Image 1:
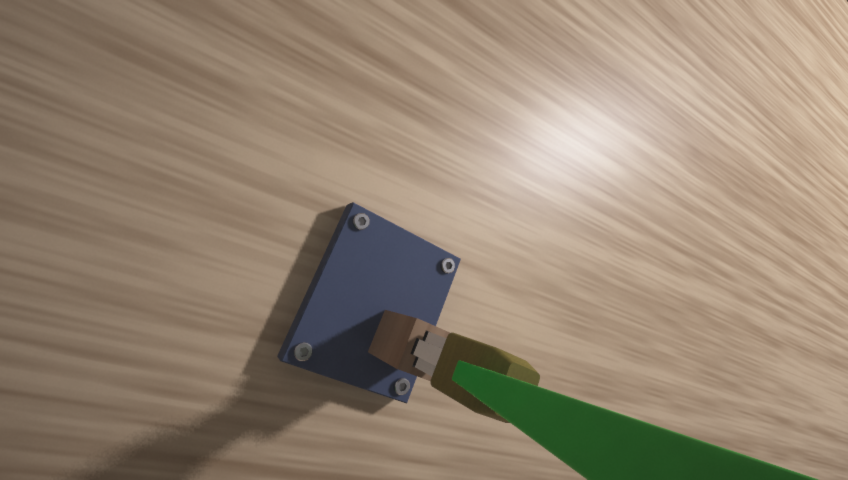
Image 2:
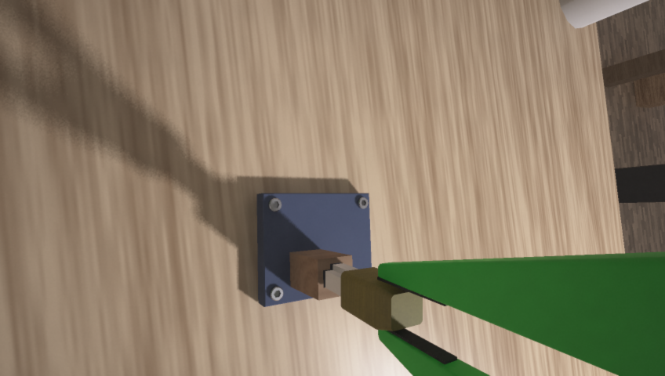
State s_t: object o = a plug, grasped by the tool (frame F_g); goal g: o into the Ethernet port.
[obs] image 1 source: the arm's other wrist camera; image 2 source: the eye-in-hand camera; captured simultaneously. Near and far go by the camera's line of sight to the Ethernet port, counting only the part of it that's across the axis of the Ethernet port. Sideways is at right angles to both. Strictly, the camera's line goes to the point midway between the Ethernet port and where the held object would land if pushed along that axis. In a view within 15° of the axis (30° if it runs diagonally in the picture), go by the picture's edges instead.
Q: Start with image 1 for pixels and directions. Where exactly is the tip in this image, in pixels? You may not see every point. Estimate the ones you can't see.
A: (429, 352)
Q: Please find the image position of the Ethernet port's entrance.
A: (427, 351)
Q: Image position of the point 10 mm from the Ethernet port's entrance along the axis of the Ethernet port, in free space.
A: (443, 357)
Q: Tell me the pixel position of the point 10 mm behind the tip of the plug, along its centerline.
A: (446, 360)
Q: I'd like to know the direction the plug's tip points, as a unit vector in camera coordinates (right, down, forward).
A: [-0.48, 0.00, 0.88]
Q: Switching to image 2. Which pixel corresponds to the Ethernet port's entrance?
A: (335, 277)
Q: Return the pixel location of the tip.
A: (337, 277)
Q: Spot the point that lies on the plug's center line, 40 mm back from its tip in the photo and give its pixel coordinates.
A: (405, 309)
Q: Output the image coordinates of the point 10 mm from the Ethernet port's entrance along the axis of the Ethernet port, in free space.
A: (349, 281)
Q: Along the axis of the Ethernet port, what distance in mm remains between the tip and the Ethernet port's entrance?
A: 1.5 mm
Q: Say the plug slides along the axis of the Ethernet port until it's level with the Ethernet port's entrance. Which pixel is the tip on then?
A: (335, 276)
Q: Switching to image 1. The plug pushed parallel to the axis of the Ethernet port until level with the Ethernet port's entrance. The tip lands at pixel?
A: (427, 351)
